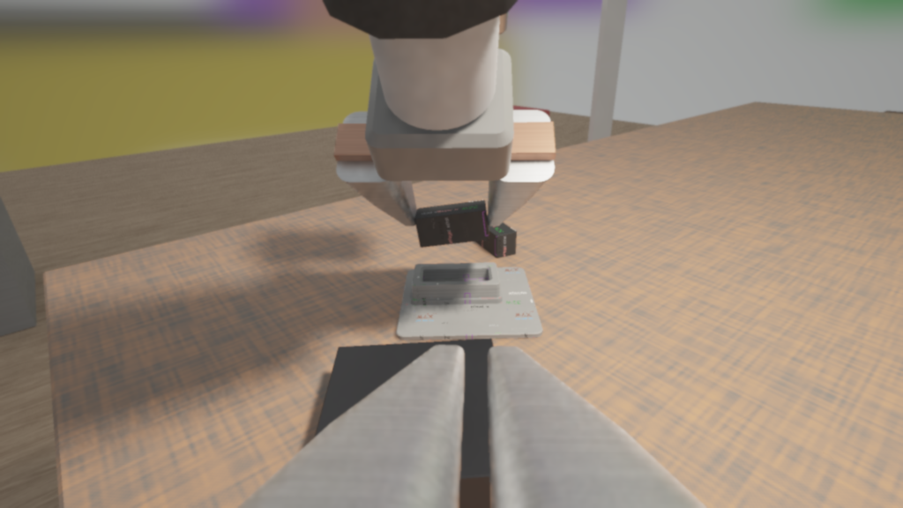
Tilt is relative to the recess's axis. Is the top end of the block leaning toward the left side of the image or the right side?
Left side

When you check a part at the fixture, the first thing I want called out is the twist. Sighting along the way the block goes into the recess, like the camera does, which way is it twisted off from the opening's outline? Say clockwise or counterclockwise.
clockwise

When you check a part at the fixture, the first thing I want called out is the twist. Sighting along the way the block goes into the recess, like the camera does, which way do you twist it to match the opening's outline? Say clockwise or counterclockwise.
counterclockwise

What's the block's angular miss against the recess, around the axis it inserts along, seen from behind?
3 degrees clockwise
